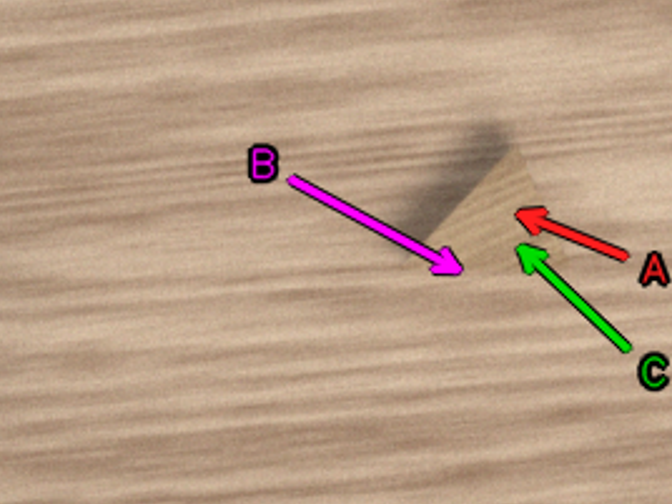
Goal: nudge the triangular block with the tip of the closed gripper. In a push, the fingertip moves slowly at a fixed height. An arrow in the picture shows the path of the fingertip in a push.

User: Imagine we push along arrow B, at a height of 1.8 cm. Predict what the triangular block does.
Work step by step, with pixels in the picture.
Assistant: The push goes from [292, 180] to [457, 269].
In the picture, it goes mostly right.
The center of mass is at [497, 226].
The push's line passes below the center of mass.
Pushing right, below the center of mass, turns it counterclockwise.
Answer: It slides, and turns counterclockwise by about 50° (seen from above).
